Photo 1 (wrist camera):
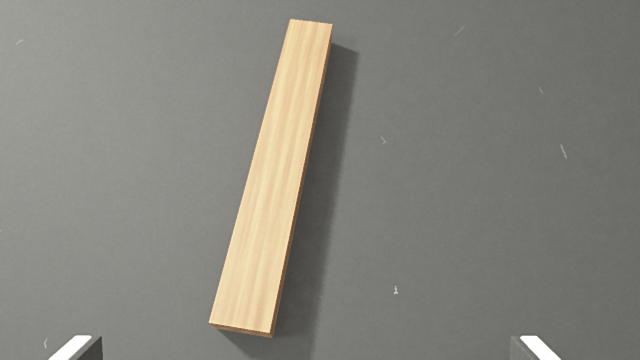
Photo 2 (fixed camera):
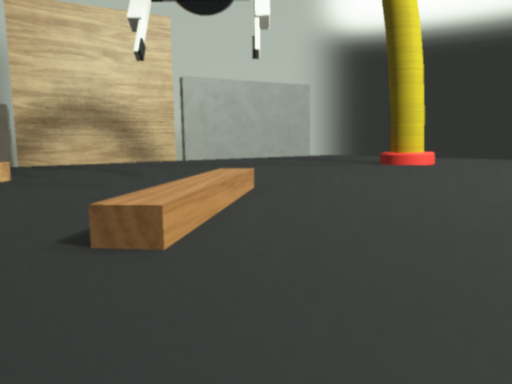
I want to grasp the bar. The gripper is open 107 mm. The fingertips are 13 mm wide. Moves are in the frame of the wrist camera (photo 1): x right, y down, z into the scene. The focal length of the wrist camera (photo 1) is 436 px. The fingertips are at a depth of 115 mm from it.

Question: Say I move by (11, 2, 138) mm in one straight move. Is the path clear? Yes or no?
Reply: No

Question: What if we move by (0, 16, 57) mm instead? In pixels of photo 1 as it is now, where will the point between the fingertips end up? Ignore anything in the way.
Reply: (311, 340)

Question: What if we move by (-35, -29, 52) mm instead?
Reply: (220, 228)
